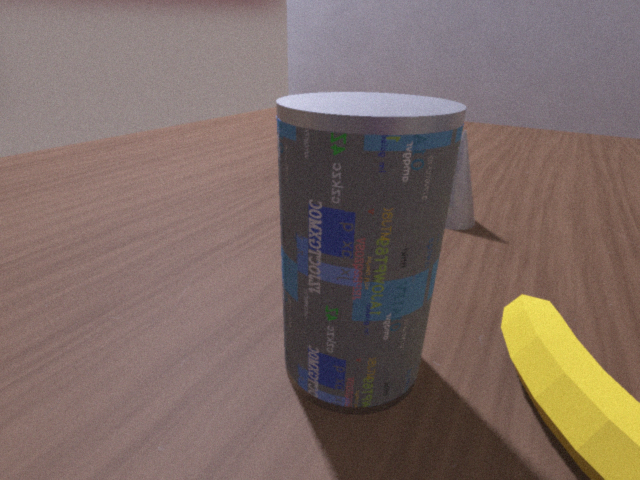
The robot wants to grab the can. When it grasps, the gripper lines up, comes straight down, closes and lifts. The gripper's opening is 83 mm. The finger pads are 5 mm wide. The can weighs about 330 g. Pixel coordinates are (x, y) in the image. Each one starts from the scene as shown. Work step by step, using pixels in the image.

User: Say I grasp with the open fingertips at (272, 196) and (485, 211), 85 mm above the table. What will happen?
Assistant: Way in: clear.
The fingers overlap it by 37 mm from their tips.
Width at the pads: 65 mm
Once gripped, the pads press on it head-on.
Weight: about 330 g
Center of mass: (358, 251), 4 mm horizontally from the middle of where it's gripped
The pads can hold that.
Answer: It's held firmly, and lifts cleanly.

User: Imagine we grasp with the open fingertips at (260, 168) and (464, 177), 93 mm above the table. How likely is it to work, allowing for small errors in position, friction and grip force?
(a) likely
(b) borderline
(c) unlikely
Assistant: Way in: clear.
The fingers overlap it by 29 mm from their tips.
Width at the pads: 65 mm
Once gripped, the pads press on it about 5° from head-on.
Weight: about 330 g
Center of mass: (358, 251), 8 mm horizontally from the middle of where it's gripped
The pads can hold that.
Answer: a

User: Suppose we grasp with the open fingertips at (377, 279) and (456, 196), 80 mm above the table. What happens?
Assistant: Way in: clear.
The fingers overlap it by 42 mm from their tips.
They meet a corner or a slope.
That's too steep for friction to hold.
Answer: It slips out as the fingers close.

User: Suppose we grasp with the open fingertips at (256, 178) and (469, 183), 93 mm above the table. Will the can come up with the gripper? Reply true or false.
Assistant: Way in: clear.
The fingers overlap it by 29 mm from their tips.
Width at the pads: 65 mm
Once gripped, the pads press on it head-on.
Weight: about 330 g
Center of mass: (358, 251), 2 mm horizontally from the middle of where it's gripped
The pads can hold that.
Answer: true

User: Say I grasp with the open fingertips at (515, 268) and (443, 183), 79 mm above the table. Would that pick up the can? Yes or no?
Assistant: Way in: clear.
Between the pads: nothing. They close 9 mm to the side of it.
Answer: No

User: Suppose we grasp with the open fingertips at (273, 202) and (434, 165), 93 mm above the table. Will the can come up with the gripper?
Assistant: Way in: clear.
The fingers overlap it by 29 mm from their tips.
Width at the pads: 65 mm
Once gripped, the pads press on it head-on.
Weight: about 330 g
Center of mass: (358, 251), 2 mm horizontally from the middle of where it's gripped
The pads can hold that.
Answer: Yes

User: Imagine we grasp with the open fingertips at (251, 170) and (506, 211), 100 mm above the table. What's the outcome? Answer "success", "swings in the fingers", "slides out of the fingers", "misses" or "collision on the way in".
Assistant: Way in: clear.
The fingers overlap it by 22 mm from their tips.
They meet a corner or a slope.
That's too steep for friction to hold.
Answer: slides out of the fingers

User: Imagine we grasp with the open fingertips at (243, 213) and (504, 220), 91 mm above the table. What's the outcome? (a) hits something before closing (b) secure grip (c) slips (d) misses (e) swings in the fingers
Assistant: Way in: clear.
The fingers overlap it by 31 mm from their tips.
They meet a corner or a slope.
That's too steep for friction to hold.
Answer: c
